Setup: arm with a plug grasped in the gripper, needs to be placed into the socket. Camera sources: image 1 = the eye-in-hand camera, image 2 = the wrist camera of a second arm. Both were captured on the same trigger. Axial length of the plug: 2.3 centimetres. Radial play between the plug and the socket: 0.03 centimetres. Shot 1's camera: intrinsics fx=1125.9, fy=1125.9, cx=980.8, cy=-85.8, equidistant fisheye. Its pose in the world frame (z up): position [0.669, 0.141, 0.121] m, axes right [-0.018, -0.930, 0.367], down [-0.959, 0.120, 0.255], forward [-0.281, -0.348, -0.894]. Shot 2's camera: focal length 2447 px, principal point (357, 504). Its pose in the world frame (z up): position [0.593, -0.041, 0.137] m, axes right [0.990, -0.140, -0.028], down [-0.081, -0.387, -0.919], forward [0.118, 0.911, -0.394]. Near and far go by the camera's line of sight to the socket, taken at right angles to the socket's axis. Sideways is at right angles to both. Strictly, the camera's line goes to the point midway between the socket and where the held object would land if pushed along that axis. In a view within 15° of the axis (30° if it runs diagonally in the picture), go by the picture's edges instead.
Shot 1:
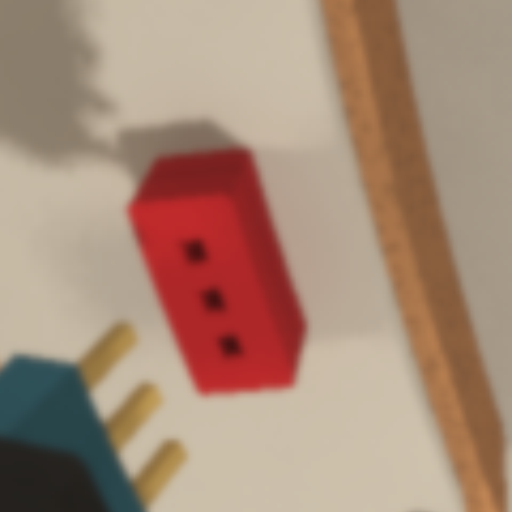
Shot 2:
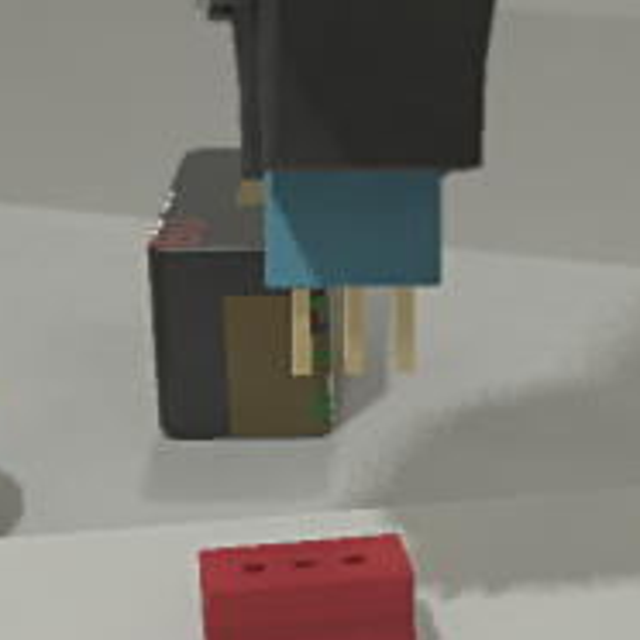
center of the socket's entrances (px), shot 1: (211, 301)
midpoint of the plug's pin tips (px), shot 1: (152, 391)
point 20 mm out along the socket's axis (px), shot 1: (161, 446)
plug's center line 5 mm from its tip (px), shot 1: (117, 430)
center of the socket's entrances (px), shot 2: (304, 562)
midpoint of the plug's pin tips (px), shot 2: (354, 373)
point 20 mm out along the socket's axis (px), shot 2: (297, 374)
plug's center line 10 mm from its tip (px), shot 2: (353, 269)
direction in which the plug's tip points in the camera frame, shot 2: [0.01, 1.00, 0.09]
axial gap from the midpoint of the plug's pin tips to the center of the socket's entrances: 20.3 mm
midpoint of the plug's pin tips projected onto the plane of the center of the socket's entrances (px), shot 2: (359, 564)
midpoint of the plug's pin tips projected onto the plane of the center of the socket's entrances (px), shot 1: (208, 248)
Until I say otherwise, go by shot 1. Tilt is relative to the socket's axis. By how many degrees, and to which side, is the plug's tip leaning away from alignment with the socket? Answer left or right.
16 degrees, right
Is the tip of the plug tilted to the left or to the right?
The tip is tilted to the right.
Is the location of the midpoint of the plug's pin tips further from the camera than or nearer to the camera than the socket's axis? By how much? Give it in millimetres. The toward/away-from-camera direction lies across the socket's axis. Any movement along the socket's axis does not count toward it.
nearer, 5.2 mm
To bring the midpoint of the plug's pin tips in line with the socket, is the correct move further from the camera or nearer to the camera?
further
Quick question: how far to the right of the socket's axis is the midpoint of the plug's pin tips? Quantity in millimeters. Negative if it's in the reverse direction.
-1.9
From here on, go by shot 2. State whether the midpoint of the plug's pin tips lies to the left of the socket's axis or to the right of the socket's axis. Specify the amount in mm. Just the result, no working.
right, 5.5 mm
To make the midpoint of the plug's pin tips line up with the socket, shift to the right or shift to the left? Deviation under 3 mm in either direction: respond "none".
left
